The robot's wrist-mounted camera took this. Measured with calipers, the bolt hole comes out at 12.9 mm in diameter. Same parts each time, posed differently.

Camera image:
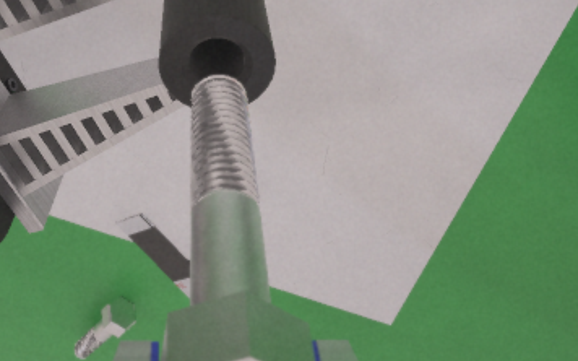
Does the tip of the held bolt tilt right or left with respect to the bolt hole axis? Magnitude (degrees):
0°
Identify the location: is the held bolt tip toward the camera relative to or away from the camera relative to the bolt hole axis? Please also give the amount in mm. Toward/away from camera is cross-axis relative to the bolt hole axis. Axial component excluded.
0.0 mm
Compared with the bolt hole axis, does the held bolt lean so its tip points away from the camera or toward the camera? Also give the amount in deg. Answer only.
0°

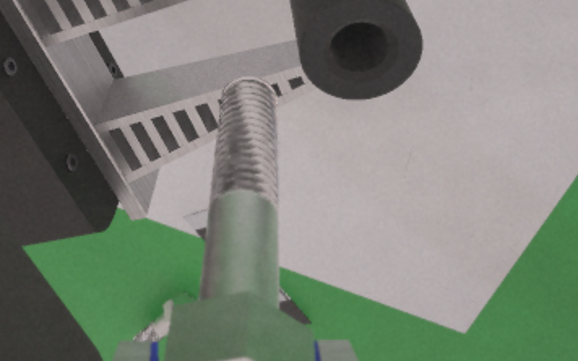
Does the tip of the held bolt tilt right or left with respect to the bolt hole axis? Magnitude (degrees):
right, 3°
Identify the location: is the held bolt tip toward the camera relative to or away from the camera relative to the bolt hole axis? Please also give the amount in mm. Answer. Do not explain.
away, 0.8 mm
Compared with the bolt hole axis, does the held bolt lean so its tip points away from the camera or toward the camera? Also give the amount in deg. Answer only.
away, 1°

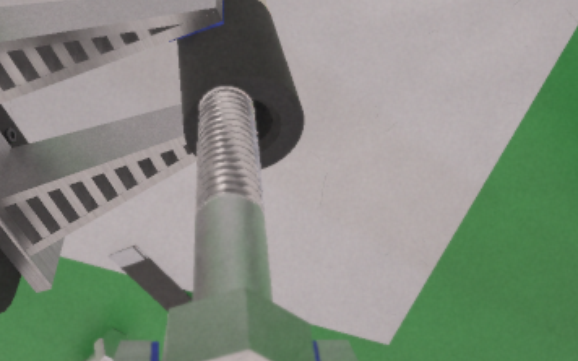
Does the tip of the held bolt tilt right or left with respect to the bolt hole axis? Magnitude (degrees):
right, 5°
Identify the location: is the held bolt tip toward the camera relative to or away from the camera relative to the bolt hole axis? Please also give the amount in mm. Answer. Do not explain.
toward, 6.6 mm
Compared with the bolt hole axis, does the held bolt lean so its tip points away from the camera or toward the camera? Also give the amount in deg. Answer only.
away, 4°
